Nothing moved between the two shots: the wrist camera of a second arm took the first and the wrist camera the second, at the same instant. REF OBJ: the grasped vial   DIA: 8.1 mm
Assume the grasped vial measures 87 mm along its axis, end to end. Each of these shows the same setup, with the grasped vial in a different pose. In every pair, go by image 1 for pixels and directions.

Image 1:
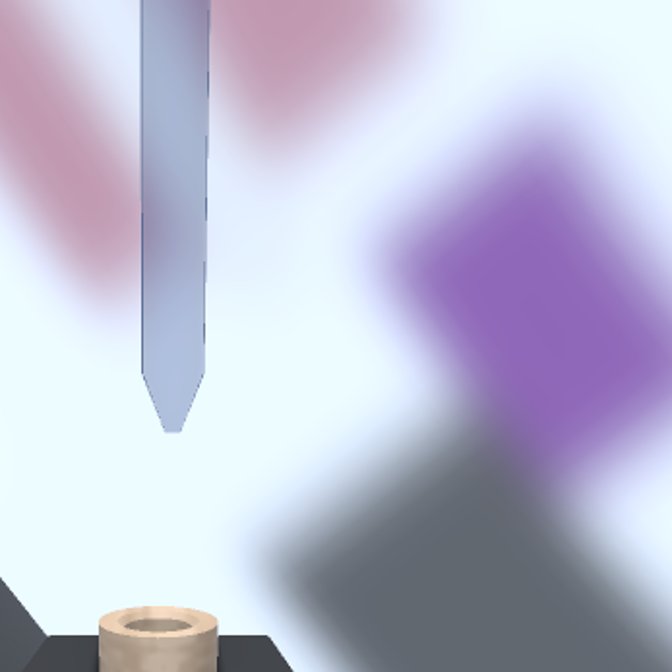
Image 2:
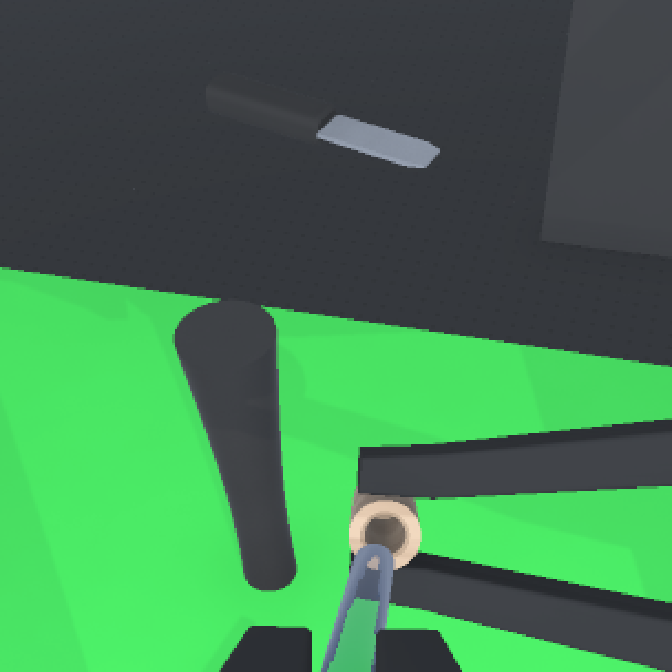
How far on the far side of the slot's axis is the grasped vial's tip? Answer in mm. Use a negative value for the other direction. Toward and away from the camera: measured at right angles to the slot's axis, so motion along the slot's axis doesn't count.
+2
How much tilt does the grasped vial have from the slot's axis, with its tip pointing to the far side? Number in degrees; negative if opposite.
-3
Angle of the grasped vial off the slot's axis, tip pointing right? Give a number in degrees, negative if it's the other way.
0
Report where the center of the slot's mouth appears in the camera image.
(158, 620)
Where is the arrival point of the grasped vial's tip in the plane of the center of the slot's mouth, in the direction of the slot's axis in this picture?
(171, 616)

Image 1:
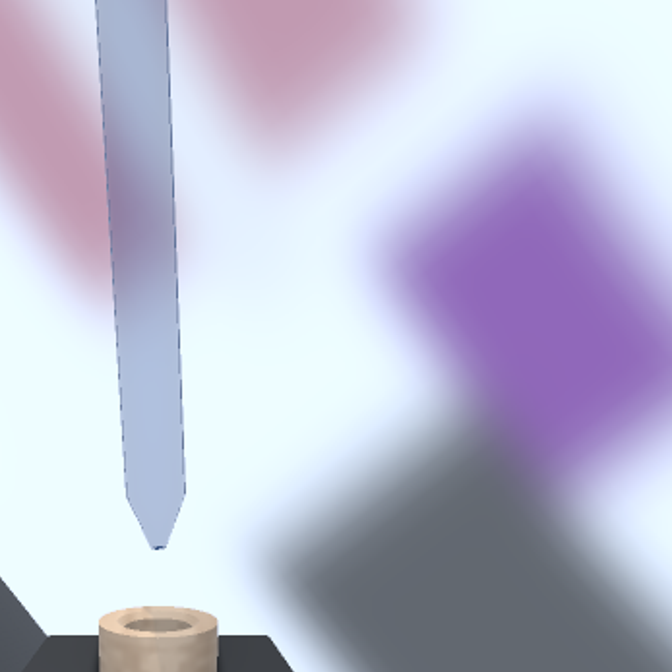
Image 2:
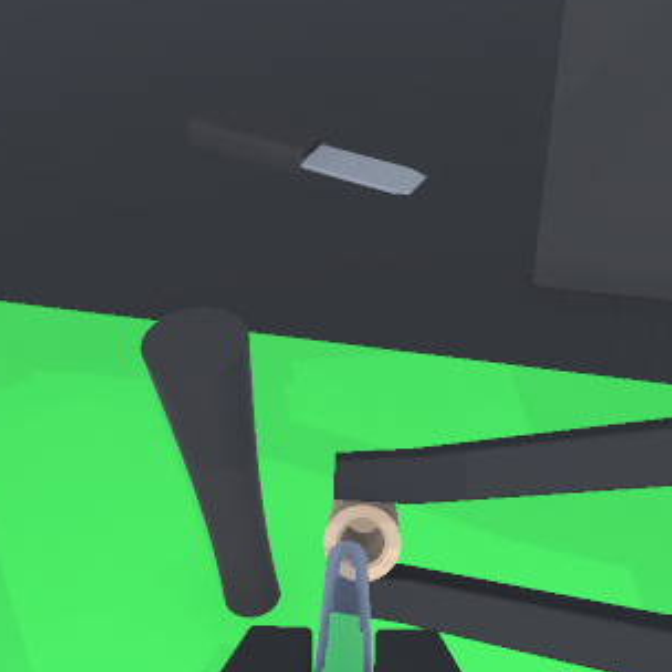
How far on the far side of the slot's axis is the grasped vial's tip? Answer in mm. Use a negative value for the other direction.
+3
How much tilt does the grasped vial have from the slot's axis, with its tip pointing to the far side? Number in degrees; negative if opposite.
+1
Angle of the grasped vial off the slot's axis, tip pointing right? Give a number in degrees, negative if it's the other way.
+3
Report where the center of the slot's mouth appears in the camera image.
(158, 620)
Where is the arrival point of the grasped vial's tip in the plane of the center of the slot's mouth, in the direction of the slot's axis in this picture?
(158, 615)

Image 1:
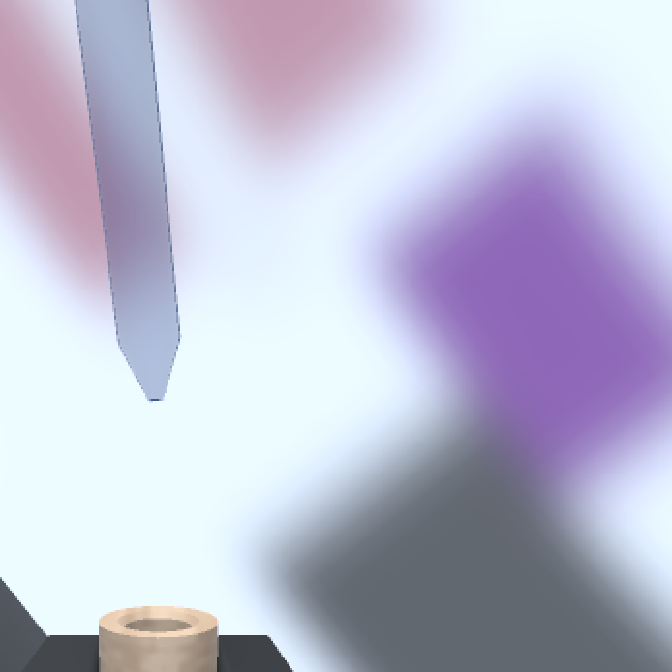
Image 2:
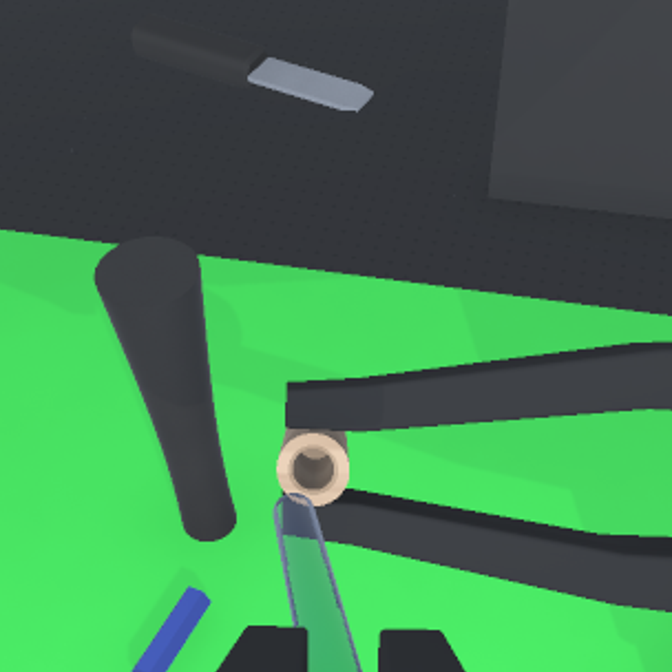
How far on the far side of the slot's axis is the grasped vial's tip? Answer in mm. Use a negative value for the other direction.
+4
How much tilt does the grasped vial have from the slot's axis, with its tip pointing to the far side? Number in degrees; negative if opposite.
+7
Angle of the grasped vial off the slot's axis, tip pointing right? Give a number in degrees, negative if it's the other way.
+7
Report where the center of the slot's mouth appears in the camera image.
(158, 620)
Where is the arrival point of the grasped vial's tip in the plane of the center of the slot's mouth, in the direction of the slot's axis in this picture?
(156, 613)

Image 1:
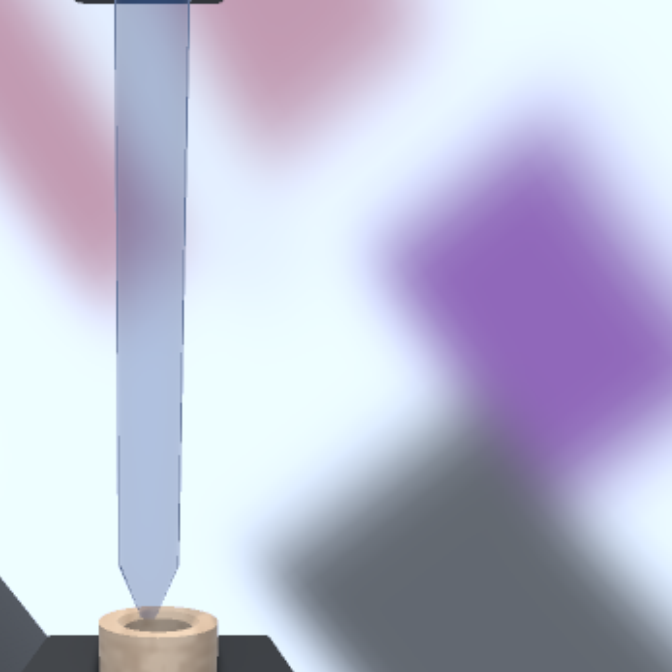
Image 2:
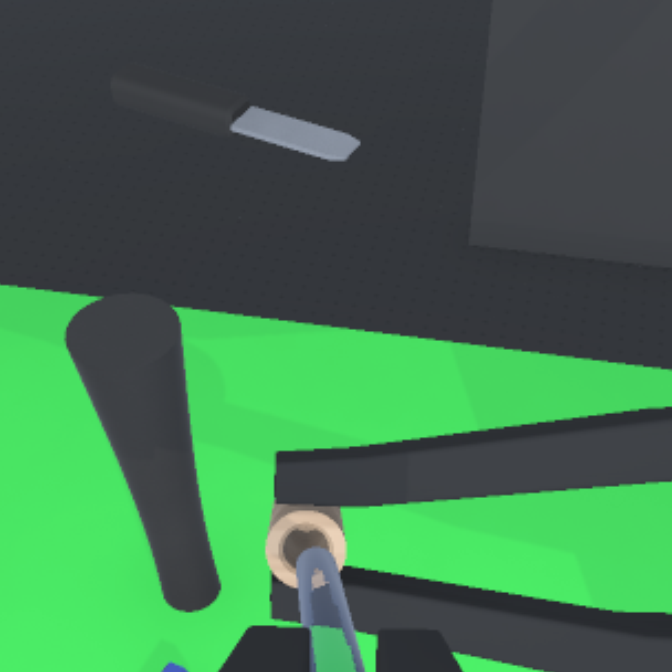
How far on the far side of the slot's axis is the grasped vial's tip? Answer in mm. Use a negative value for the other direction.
-2
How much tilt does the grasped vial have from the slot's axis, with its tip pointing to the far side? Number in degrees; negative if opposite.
+2
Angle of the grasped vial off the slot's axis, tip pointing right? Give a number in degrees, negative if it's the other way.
-1
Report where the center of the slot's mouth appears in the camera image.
(158, 620)
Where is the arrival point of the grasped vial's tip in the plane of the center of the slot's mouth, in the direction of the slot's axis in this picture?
(148, 624)
